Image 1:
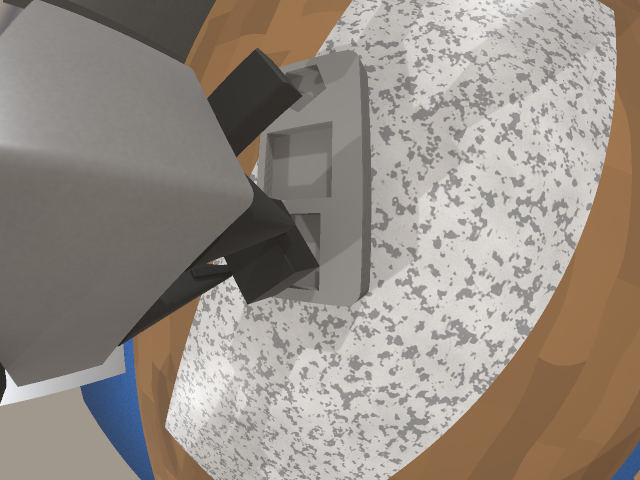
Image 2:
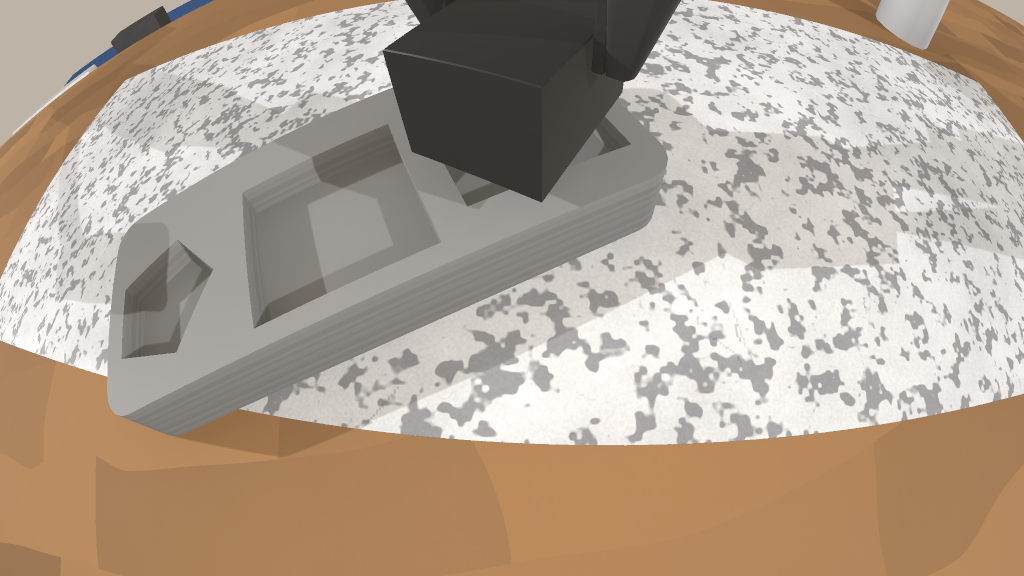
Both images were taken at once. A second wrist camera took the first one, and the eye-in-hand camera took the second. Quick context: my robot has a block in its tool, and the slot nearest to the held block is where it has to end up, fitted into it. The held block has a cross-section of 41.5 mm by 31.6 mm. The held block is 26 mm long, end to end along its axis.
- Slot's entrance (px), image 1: (293, 251)
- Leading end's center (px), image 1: (278, 248)
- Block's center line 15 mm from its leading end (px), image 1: (262, 249)
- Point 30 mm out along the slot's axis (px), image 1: (261, 252)
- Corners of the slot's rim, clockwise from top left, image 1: (270, 214), (320, 212), (319, 291), (269, 285)
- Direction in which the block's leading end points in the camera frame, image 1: [0.41, -0.01, 0.91]
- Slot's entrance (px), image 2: (522, 131)
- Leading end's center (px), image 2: (523, 117)
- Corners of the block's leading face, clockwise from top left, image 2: (412, 152), (510, 60), (622, 93), (541, 203)
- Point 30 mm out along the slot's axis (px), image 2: (514, 23)
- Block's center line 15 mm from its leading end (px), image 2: (521, 62)
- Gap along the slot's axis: 8.1 mm
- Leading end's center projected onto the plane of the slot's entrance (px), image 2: (525, 144)
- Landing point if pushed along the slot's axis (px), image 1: (286, 248)
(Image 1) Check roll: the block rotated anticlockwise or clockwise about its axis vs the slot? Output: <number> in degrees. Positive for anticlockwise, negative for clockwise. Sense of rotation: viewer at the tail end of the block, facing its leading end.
34.1
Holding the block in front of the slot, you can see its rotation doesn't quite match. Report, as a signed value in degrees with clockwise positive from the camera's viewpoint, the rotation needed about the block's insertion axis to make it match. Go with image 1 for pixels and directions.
+34.1 degrees
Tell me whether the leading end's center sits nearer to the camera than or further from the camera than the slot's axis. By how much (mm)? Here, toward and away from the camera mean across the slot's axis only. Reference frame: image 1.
4.5 mm further
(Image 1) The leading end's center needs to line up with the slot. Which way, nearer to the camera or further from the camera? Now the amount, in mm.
4.5 mm nearer
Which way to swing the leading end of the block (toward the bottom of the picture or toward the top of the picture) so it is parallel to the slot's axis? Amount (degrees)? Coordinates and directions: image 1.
1.2° down
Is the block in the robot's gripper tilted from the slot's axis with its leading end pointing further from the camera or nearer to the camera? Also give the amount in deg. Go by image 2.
0.5° nearer
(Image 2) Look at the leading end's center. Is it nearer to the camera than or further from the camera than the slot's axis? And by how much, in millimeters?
4.8 mm nearer
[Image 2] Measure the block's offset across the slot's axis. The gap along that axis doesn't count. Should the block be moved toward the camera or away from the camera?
away from the camera
